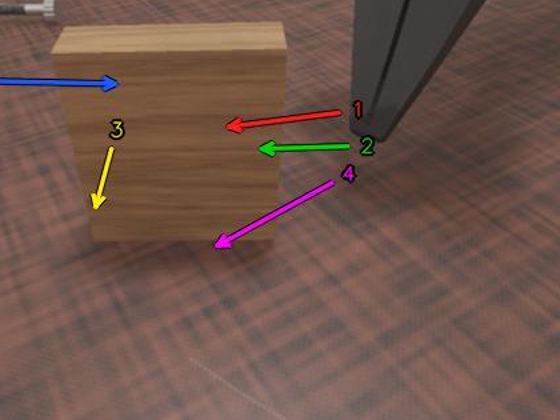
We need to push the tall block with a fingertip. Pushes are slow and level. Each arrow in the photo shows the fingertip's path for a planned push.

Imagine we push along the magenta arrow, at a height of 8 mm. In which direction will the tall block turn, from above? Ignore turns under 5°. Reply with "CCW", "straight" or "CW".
CW

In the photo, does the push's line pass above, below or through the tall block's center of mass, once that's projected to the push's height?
Below it

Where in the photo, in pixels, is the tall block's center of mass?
(179, 142)

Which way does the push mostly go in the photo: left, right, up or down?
left

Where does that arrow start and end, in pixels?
From (332, 182) to (217, 245)
